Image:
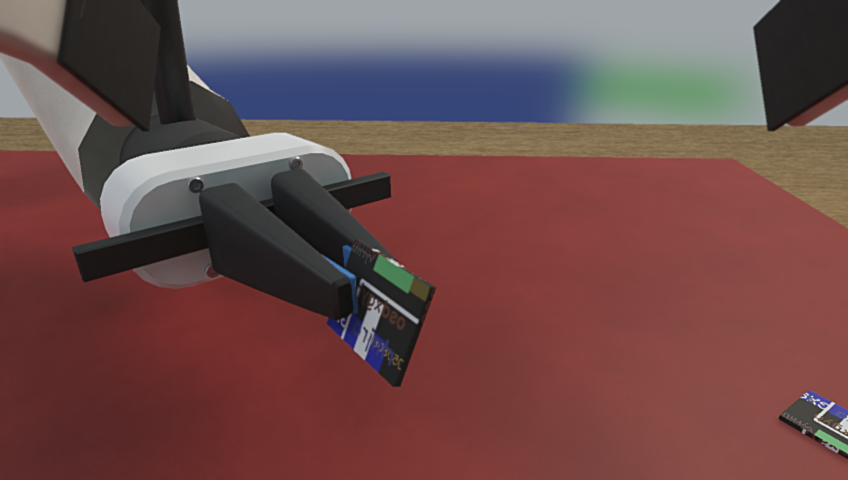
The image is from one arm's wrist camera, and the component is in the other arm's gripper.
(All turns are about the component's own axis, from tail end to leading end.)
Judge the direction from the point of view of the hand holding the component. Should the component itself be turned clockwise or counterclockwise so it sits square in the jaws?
Clockwise
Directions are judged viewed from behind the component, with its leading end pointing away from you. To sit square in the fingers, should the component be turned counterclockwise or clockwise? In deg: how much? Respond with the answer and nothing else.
25 degrees clockwise
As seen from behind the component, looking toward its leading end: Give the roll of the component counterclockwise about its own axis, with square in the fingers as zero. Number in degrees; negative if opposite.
25
